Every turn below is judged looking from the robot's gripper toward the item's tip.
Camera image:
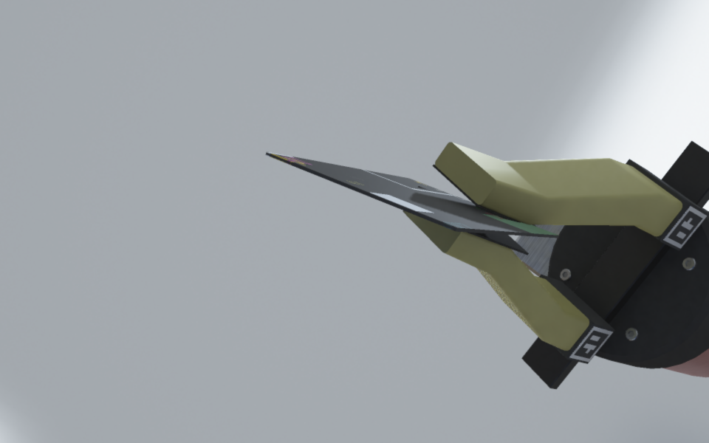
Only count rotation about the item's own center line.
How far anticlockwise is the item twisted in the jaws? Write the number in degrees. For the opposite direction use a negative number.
-16.6
